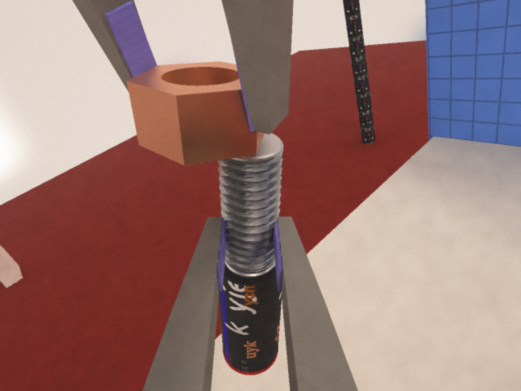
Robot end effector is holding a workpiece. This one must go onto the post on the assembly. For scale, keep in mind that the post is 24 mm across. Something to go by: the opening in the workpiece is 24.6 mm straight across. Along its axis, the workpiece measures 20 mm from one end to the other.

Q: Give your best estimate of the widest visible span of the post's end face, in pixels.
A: 62

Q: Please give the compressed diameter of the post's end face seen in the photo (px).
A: 27

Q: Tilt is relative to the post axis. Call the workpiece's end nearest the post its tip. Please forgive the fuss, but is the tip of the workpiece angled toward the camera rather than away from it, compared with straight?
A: Yes

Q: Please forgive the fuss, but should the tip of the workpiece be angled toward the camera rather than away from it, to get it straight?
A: No

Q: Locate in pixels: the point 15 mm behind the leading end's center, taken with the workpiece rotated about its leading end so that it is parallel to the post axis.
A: (203, 93)

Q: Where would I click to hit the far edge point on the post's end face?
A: (248, 129)

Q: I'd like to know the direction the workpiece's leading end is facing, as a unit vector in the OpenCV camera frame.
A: [-0.01, 0.85, 0.53]

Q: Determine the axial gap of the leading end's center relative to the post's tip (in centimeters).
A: 0.21

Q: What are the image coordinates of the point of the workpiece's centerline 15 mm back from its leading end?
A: (203, 92)

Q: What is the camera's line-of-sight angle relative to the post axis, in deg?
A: 64.4

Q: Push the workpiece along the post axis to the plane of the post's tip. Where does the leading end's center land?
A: (207, 142)

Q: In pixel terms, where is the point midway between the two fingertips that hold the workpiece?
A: (203, 108)

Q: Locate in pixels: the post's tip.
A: (250, 142)

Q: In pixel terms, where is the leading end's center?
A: (206, 136)

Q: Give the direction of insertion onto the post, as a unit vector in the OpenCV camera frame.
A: [-0.02, 0.82, 0.57]

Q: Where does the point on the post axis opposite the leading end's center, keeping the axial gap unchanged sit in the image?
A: (250, 136)
